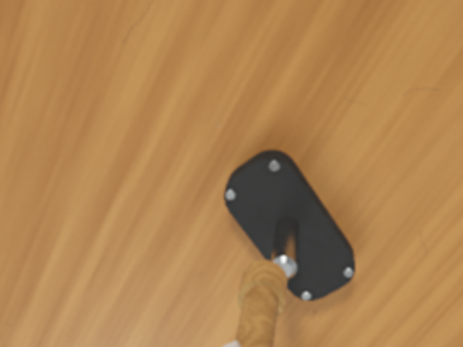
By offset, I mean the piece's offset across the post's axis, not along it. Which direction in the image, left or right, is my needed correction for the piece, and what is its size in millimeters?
Right, 6.7 mm
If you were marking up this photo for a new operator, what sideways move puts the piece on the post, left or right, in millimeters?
Right, 6.7 mm
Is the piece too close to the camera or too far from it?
Too close
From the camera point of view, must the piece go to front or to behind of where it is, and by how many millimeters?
To behind, 1.8 mm
